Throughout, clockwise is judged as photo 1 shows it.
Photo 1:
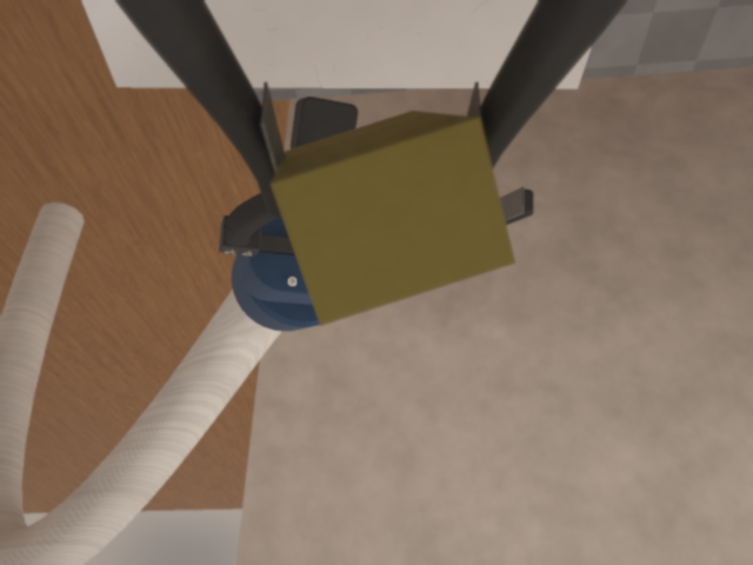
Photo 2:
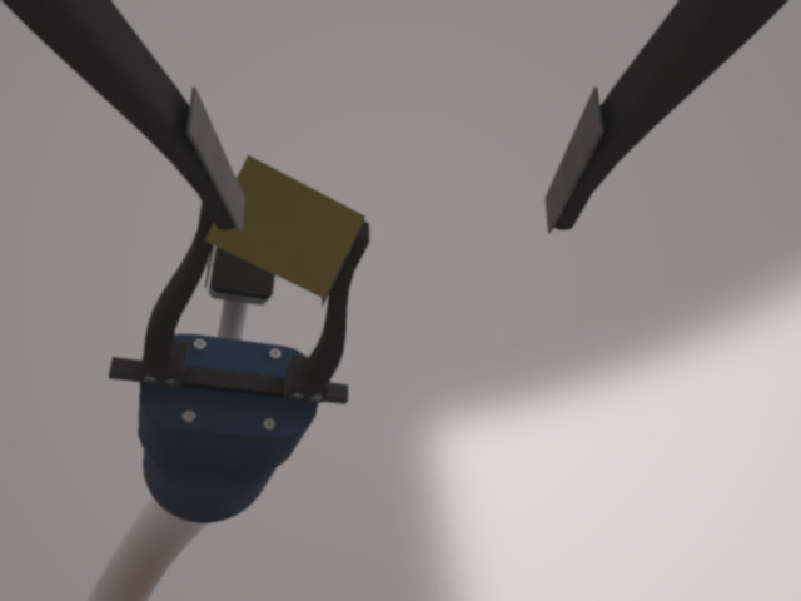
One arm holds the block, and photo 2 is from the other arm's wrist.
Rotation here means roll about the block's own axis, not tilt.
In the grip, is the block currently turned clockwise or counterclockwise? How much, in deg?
Counterclockwise, 17°
